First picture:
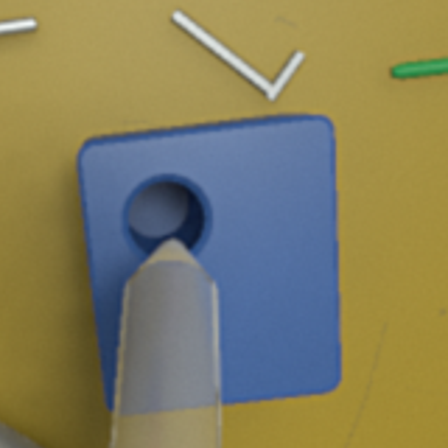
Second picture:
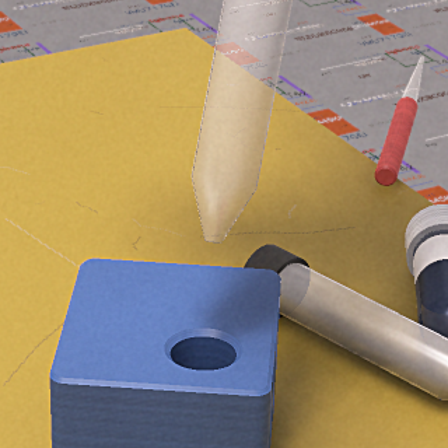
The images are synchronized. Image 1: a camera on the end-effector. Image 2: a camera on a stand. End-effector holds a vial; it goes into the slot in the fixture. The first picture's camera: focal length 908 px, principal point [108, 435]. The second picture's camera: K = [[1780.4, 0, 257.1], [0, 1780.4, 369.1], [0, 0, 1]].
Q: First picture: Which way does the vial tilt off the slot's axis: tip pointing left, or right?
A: Right

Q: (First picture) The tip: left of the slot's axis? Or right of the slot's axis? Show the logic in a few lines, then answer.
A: Tip at [172, 249], slot at [167, 221]
Gap along the axis ≈ 34.7 mm
Pushed straight in, it lands at [161, 229]
Its miss has a component of 5.6 px left
Scale that way ≈ 4.01 px/mm
Offset = 5.6 / 4.01 = 1.4 mm
Final answer: Left

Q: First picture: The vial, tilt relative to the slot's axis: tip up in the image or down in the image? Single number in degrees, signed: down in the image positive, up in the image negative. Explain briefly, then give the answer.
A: Tip at [172, 249]
50 mm back along its center line: [167, 415]
If it were straight, that would be at [196, 293]
The difference has a component of 130.3 px down in the image
At about 5.75 px/mm, that's 130.3 / 5.75 = 22.7 mm
Its tail end leans asin(22.7 / 50) = 27° that way, so its tip points up in the image
Final answer: -27

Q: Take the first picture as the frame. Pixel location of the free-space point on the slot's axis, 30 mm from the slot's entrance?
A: [177, 237]

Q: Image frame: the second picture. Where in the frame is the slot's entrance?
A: [203, 348]

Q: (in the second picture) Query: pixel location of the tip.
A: [212, 242]

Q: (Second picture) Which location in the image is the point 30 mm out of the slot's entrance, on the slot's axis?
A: [206, 259]

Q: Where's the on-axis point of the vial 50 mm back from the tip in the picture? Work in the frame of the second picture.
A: [245, 65]

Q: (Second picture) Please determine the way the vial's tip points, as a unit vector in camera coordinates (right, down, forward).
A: [-0.19, 0.98, 0.12]

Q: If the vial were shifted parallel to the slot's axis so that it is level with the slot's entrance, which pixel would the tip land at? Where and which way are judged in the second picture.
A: [209, 346]
